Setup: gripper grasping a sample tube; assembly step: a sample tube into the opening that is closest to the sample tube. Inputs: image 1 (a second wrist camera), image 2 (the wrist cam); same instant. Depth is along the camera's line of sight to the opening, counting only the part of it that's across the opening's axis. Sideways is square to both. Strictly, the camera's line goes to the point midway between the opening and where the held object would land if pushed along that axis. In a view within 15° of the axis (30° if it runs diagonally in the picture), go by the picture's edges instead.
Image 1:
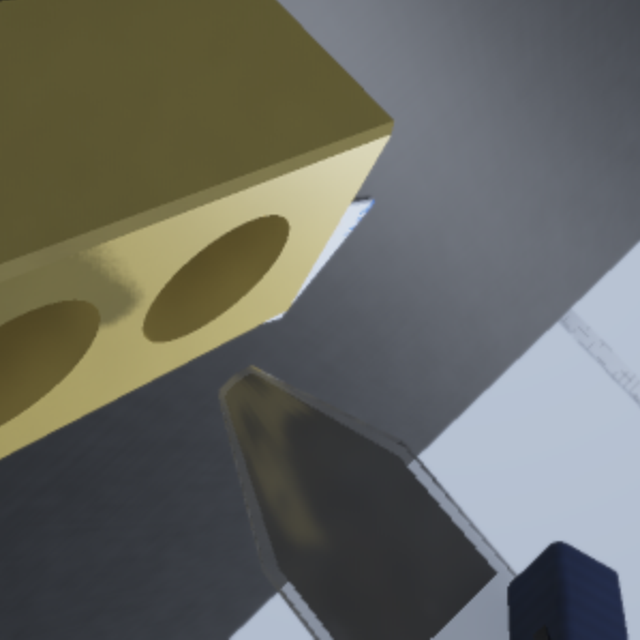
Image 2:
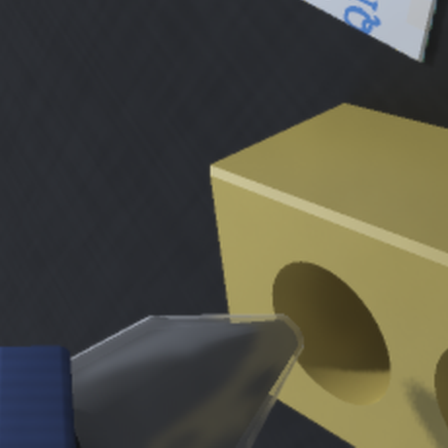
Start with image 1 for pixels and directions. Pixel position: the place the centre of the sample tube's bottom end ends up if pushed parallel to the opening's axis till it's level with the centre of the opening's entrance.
(185, 319)
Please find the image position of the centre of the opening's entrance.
(219, 279)
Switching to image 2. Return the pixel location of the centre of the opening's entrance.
(327, 332)
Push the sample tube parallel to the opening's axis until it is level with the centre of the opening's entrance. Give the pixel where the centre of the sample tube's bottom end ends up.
(339, 302)
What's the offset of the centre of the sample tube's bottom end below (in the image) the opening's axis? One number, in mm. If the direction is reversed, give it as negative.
-3
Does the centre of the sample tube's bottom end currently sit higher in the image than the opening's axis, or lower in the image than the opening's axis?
higher
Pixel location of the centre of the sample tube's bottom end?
(289, 333)
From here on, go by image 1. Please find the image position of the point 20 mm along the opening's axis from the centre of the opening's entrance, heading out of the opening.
(321, 401)
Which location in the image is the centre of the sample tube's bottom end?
(235, 381)
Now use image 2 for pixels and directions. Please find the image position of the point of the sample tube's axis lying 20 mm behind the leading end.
(181, 397)
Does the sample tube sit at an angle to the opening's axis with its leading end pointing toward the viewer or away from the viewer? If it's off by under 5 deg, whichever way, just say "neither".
neither
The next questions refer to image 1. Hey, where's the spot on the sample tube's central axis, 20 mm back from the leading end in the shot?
(340, 511)
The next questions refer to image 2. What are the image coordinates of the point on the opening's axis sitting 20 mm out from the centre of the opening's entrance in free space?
(229, 392)
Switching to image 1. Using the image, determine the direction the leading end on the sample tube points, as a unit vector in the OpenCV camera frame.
[-0.67, -0.67, 0.32]
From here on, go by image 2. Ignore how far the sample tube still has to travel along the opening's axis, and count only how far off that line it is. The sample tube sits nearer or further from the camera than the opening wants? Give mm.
Nearer, 6 mm.
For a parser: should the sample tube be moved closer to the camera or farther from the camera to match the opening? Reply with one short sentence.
It should be moved farther from the camera.
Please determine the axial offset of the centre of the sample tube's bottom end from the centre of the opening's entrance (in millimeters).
10
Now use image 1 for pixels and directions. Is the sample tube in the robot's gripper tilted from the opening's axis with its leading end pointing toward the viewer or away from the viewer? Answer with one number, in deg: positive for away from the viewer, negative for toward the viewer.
0
